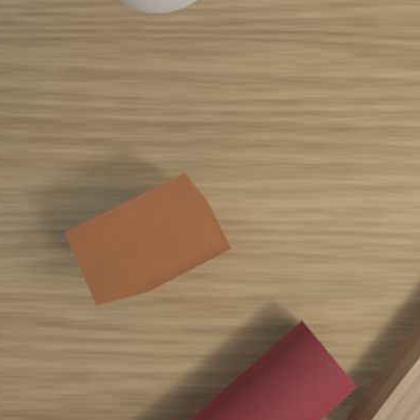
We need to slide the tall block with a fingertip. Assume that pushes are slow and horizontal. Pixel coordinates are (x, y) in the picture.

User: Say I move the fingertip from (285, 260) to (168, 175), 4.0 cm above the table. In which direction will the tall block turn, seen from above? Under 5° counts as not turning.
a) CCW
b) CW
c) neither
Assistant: a

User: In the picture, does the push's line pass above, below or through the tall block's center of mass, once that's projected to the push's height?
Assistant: Above it

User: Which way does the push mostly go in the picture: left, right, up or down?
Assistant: left
